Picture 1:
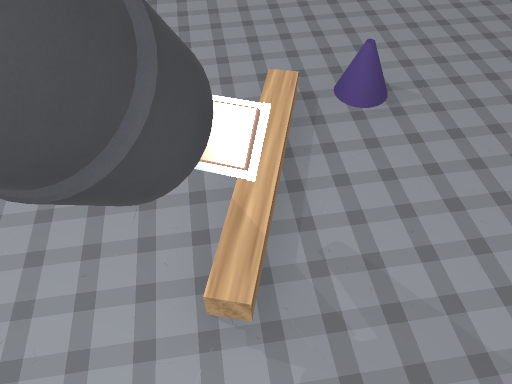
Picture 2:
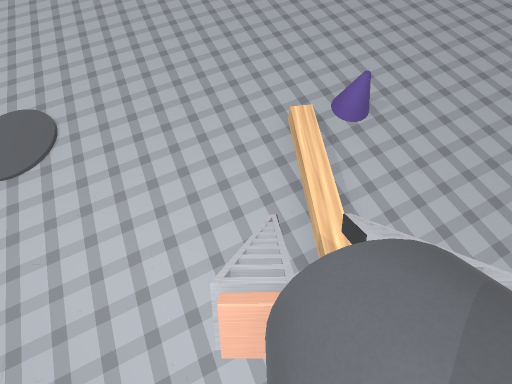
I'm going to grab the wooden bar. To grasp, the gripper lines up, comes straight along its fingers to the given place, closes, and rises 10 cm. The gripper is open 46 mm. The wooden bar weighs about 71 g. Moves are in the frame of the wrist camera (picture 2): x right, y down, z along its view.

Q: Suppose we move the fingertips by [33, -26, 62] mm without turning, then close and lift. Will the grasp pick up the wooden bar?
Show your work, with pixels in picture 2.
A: Open fingertips: [304, 188] and [350, 188]
Their height above the table: 12 mm
Way in: clear.
The fingers overlap it by 17 mm from their tips.
Width at the pads: 27 mm
Once gripped, the pads press on it head-on.
Weight: about 71 g
Center of mass: [321, 195]
The pads can hold that.
Answer: Yes

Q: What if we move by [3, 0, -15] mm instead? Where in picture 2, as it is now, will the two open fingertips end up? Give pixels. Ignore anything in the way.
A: [283, 227] and [355, 226]

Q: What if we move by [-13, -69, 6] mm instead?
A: [259, 127] and [321, 126]
